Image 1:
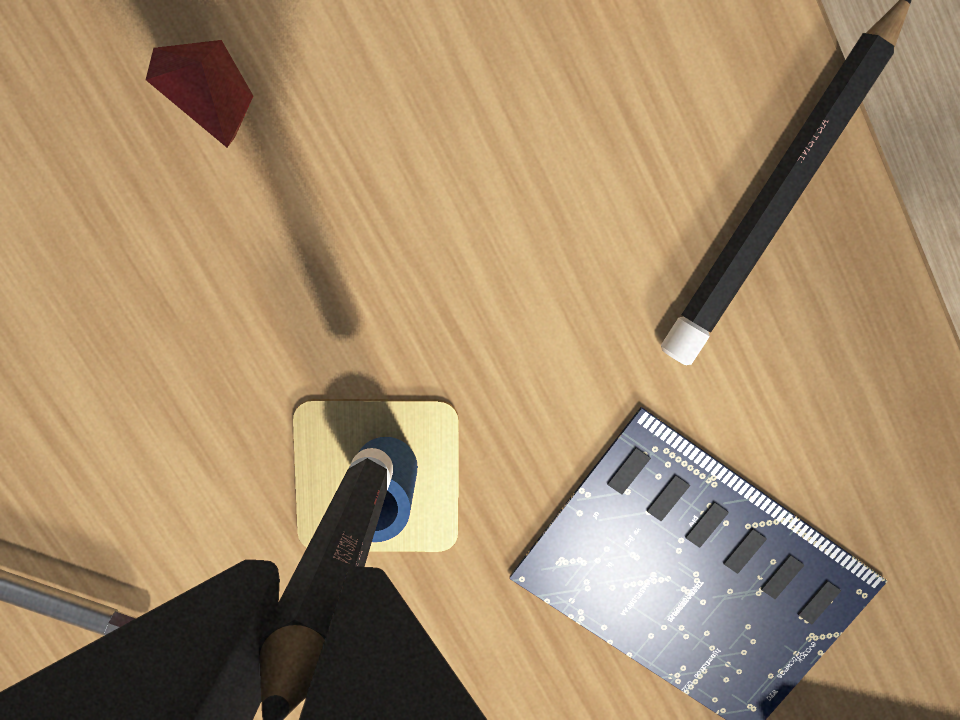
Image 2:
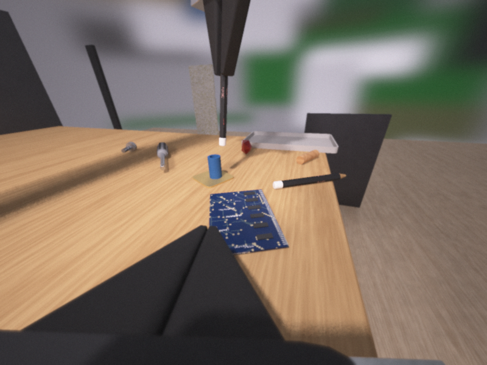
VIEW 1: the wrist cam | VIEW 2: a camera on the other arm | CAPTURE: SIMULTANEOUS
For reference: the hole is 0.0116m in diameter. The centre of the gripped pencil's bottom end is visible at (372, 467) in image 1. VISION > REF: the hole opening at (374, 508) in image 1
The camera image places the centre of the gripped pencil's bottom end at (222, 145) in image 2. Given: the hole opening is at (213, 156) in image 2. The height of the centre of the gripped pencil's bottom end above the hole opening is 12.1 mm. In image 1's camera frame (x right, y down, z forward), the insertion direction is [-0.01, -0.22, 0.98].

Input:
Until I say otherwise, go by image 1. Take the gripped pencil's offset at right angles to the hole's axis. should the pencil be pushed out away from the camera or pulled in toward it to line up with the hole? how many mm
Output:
pushed out away from the camera, 14.6 mm
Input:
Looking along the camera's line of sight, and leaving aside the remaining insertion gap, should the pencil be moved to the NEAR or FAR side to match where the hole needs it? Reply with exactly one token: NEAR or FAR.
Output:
FAR
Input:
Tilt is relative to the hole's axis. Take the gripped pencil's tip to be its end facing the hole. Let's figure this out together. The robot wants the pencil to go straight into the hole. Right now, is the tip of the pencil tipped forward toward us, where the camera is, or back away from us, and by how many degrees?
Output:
Back away from us, 6 degrees.
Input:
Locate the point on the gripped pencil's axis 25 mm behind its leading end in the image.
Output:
(360, 498)
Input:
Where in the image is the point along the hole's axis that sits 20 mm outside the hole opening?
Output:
(364, 544)
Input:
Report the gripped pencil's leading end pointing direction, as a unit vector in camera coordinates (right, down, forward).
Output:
[-0.03, -0.11, 0.99]
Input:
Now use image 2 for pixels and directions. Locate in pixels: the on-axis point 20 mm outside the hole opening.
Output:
(212, 141)
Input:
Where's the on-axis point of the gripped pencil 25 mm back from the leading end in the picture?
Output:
(223, 126)
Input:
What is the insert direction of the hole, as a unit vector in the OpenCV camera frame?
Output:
[0.02, 0.89, 0.47]
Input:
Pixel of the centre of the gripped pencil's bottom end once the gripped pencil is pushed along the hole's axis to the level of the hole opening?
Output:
(223, 154)
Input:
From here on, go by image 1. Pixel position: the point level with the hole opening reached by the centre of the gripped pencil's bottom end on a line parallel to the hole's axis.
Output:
(378, 450)
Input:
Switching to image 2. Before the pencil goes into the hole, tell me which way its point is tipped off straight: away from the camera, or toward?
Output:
Toward
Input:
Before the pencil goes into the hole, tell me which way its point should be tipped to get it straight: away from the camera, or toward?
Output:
Away
